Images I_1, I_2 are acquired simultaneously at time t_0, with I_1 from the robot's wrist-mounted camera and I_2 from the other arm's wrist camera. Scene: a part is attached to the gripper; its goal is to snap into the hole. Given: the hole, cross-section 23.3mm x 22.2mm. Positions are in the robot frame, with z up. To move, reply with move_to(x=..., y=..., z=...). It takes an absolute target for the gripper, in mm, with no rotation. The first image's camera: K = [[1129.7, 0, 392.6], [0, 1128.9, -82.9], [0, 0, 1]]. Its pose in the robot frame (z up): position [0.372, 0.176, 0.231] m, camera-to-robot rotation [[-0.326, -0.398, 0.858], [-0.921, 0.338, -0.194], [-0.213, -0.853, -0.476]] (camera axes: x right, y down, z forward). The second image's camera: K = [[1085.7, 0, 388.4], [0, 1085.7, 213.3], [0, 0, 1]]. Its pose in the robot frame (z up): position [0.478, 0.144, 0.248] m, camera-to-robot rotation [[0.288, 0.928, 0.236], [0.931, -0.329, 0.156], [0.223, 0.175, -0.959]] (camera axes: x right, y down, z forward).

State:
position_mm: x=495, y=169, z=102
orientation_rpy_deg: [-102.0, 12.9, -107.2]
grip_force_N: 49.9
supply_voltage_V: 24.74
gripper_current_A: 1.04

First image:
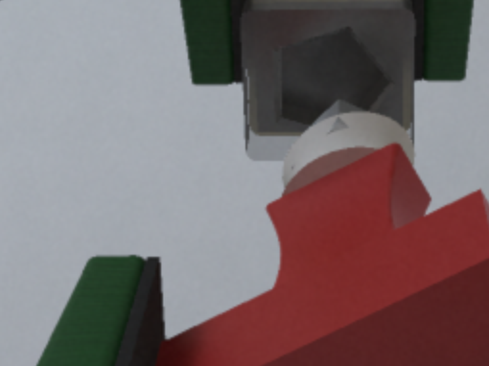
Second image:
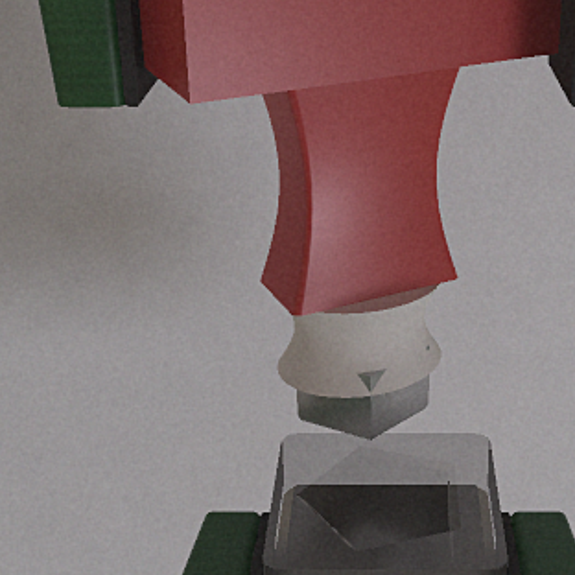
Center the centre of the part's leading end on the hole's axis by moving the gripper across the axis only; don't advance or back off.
move_to(x=497, y=171, z=110)
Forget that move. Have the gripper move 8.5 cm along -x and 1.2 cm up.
move_to(x=410, y=169, z=114)
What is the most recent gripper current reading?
1.04 A
